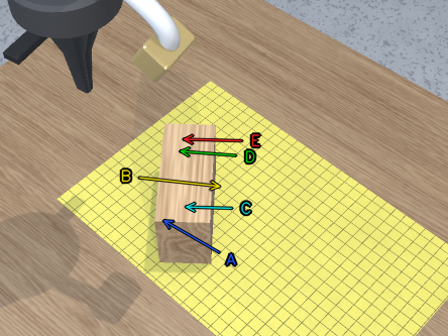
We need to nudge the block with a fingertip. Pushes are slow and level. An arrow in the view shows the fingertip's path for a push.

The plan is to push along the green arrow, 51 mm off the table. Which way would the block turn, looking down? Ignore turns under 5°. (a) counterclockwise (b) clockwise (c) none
a
